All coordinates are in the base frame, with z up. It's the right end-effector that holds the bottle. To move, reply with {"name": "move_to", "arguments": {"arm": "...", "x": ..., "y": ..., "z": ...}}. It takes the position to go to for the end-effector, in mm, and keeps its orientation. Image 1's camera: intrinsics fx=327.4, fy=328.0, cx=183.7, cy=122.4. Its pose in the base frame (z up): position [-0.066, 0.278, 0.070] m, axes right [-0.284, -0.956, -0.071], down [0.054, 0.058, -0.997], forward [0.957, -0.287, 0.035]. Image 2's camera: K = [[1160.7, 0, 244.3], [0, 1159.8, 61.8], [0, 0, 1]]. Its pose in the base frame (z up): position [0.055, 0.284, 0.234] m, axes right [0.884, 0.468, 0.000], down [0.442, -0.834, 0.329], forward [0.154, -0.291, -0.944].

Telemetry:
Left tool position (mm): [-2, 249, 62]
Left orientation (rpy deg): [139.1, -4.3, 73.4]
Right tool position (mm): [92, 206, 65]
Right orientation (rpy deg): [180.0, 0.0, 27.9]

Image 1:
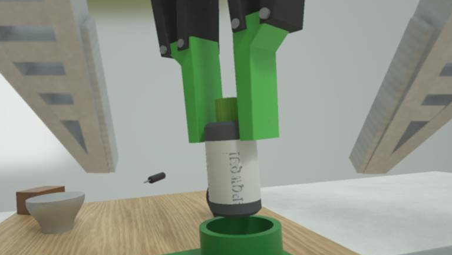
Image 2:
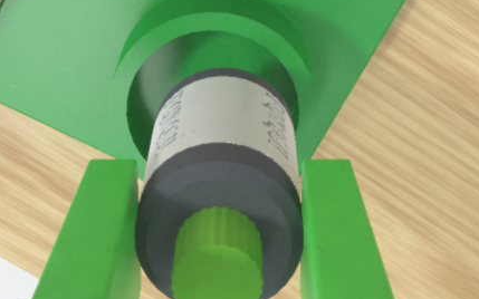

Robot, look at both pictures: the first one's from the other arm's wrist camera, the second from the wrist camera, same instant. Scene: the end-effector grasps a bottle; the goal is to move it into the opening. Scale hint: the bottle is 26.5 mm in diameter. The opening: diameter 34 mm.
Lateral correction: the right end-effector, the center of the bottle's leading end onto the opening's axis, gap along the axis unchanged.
{"name": "move_to", "arguments": {"arm": "right", "x": 89, "y": 206, "z": 65}}

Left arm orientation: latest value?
[139.1, -4.3, 73.4]
